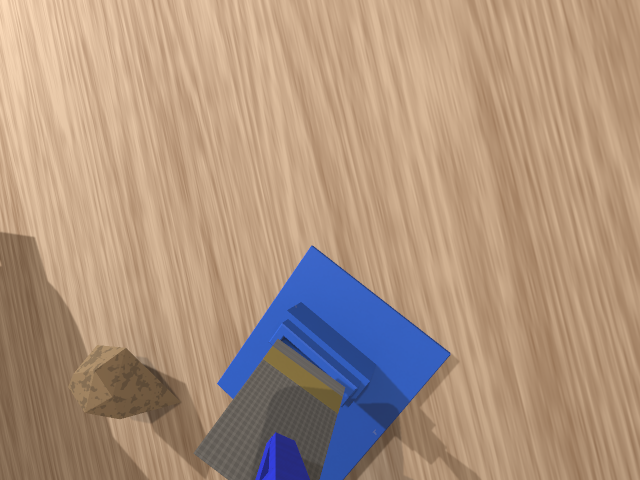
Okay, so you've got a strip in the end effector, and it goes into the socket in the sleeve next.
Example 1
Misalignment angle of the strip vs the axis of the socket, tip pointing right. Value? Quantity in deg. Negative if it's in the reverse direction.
-4

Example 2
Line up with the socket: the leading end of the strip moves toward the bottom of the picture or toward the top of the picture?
Down

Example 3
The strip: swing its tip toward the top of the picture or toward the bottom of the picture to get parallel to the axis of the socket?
Down

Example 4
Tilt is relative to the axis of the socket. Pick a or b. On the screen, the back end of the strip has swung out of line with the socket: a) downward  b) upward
a

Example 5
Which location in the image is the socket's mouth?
(310, 364)

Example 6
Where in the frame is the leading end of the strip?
(310, 364)

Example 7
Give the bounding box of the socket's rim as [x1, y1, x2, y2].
[279, 336, 343, 394]

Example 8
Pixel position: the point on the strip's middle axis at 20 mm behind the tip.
(285, 415)

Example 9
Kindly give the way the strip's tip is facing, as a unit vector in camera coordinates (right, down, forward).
[0.21, -0.21, 0.95]

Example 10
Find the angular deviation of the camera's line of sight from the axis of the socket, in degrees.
30

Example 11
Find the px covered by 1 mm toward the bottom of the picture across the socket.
3.3

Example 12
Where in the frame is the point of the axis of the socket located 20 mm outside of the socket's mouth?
(282, 396)

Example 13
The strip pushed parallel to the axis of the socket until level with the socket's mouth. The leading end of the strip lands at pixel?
(320, 352)
